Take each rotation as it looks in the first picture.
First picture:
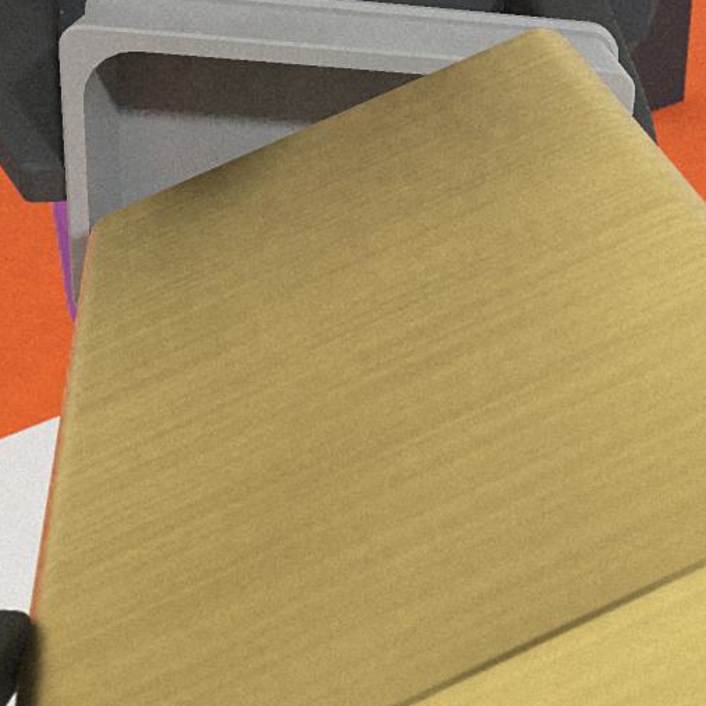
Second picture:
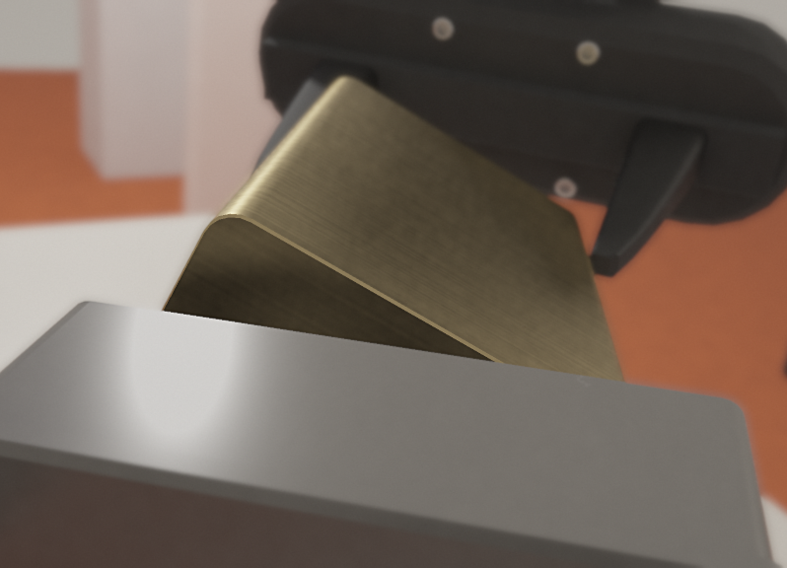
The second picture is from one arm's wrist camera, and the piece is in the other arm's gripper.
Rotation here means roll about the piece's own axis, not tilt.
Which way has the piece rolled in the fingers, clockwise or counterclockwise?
Counterclockwise
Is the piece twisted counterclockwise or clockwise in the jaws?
Counterclockwise
